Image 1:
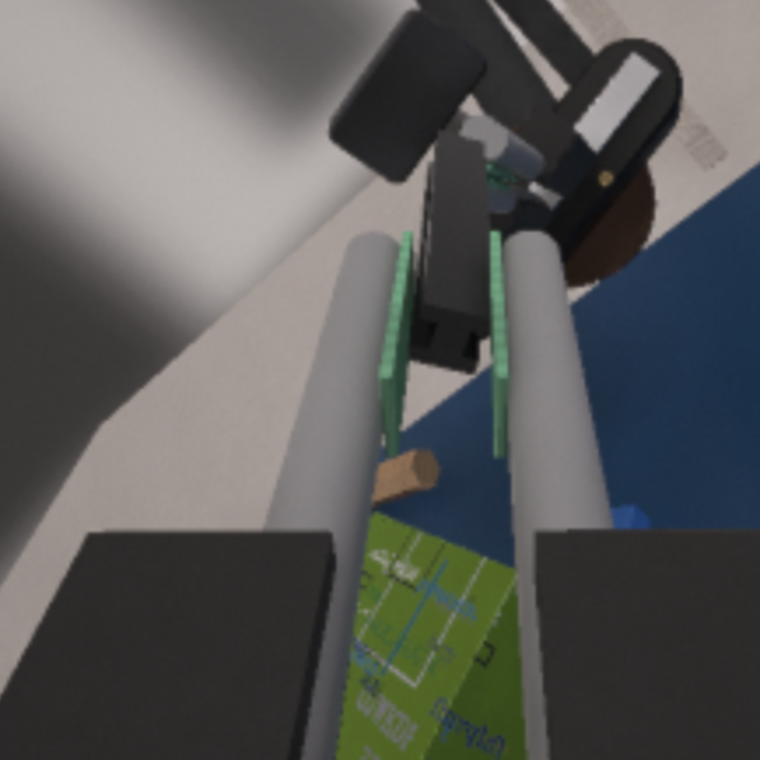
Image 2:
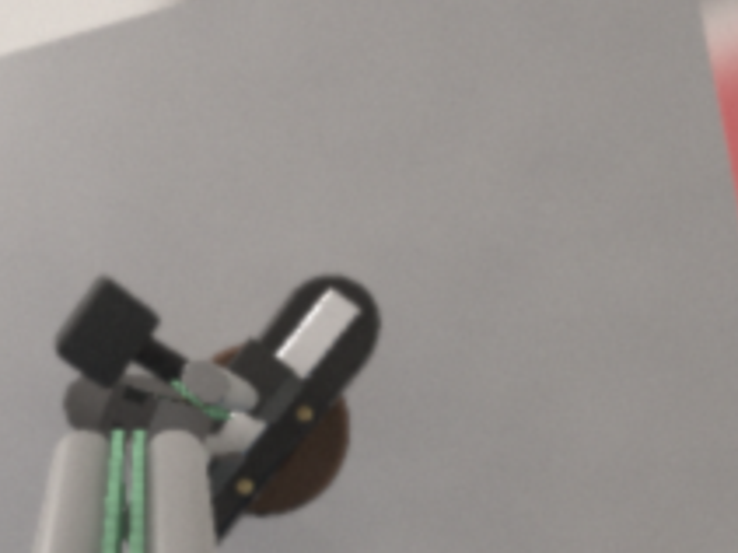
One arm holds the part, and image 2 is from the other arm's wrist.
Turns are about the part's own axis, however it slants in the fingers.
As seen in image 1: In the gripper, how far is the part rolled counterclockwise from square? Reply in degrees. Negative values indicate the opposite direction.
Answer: -17
